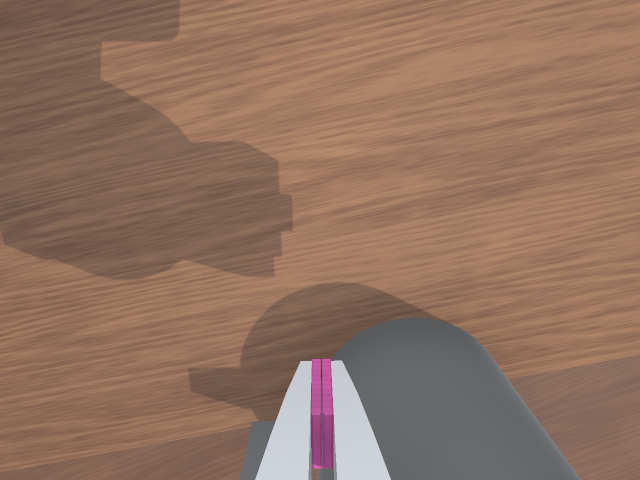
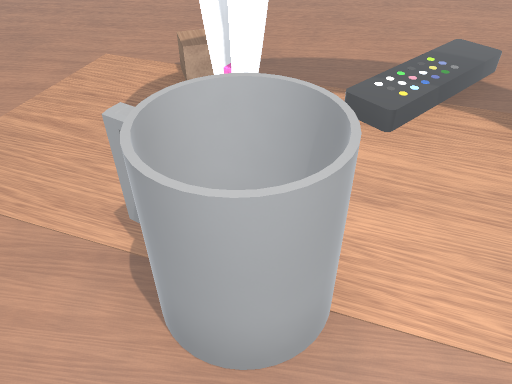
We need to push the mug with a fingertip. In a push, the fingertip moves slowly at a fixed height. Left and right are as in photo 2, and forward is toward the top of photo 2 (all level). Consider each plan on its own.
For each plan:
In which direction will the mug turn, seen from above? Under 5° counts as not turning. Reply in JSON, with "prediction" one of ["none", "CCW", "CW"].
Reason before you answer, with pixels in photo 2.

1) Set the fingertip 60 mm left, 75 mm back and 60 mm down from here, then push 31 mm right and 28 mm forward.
Center of mass: [233, 226]
Path: [113, 285] to [184, 243]
Looking along the push, its line passes 34 mm left of the center of mass.
Pushing on the left turns it clockwise.
Answer: {"prediction": "CW"}

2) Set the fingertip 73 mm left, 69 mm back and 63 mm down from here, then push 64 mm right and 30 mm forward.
Center of mass: [233, 226]
Path: [94, 279] to [223, 237]
Looking along the push, its line passes 30 mm left of the center of mass.
Pushing on the left turns it clockwise.
Answer: {"prediction": "CW"}

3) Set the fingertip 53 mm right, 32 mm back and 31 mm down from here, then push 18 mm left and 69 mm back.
Center of mass: [233, 226]
Path: [337, 183] to [318, 290]
Looking along the push, its line passes 42 mm left of the center of mass.
Pushing on the left turns it clockwise.
Answer: {"prediction": "CW"}

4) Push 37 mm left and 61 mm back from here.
Center of mass: [233, 226]
Path: [237, 101] to [146, 168]
Looking along the push, its line passes 35 mm right of the center of mass.
Pushing on the right turns it counterclockwise.
Answer: {"prediction": "CCW"}

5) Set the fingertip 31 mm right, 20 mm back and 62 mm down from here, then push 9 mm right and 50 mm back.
Center of mass: [233, 226]
Path: [292, 212] to [316, 279]
Looking along the push, its line passes 40 mm left of the center of mass.
Pushing on the left turns it clockwise.
Answer: {"prediction": "CW"}
